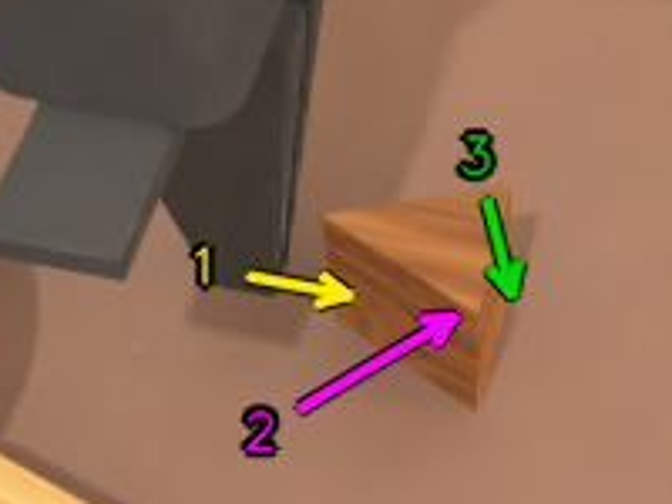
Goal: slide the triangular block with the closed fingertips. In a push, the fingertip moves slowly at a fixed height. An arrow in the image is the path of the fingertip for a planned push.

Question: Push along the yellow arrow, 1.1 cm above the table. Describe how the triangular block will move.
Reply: It slides along with almost no turn.
